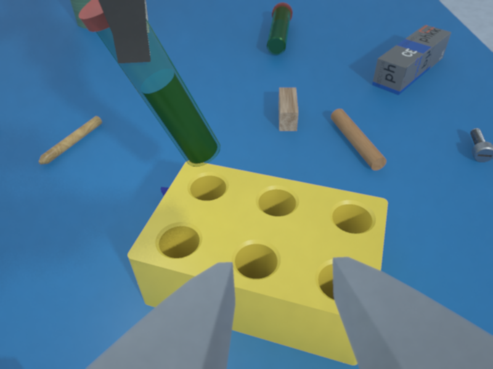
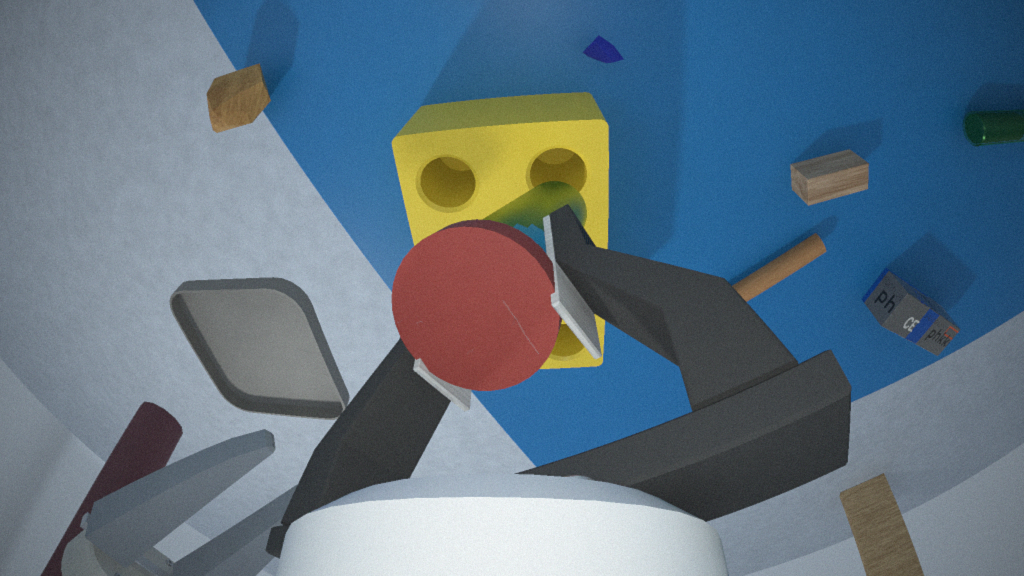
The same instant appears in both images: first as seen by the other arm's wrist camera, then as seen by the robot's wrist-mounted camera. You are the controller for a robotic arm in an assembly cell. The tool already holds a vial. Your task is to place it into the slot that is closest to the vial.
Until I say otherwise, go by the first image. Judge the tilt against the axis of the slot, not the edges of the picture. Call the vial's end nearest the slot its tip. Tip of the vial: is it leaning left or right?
Right.
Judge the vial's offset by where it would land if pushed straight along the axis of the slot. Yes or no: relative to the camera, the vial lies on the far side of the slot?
No
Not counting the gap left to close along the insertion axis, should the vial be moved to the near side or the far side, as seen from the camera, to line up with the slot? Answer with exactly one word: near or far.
far
